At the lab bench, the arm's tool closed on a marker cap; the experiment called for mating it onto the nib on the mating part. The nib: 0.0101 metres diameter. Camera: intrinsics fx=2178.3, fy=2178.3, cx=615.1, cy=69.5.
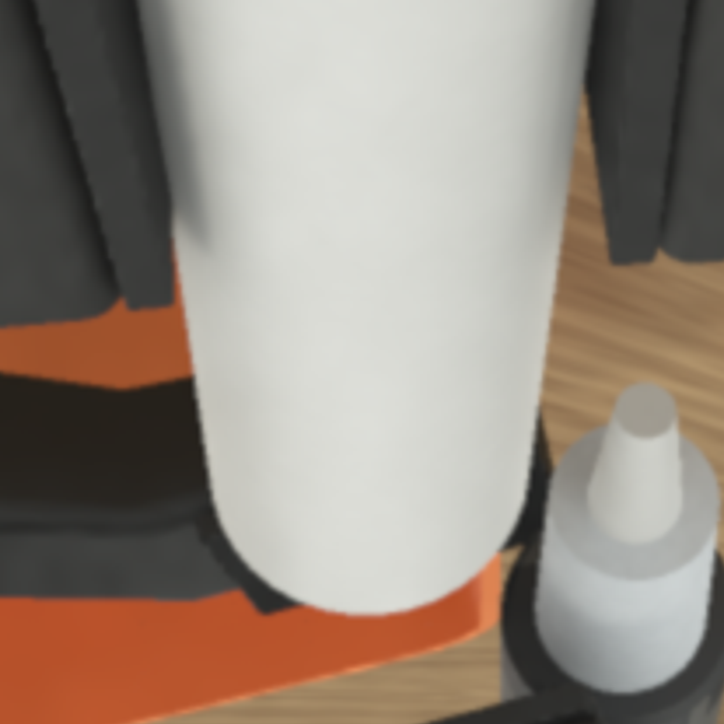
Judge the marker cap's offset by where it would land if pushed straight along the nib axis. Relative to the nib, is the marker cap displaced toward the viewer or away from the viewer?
Toward the viewer
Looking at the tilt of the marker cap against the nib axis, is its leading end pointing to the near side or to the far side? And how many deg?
0°
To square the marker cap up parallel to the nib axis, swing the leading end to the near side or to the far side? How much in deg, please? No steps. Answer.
0°
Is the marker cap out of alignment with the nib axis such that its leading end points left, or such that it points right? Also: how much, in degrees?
left, 3°
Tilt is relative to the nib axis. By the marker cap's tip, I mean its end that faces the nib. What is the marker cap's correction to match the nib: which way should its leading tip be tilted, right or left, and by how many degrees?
Right, 3 degrees
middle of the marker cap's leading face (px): (370, 464)
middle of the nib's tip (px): (645, 410)
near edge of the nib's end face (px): (646, 438)
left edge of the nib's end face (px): (614, 410)
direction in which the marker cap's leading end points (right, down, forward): [-0.09, 0.56, 0.82]
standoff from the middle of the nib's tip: 4 mm
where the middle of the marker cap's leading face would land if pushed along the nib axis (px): (374, 498)
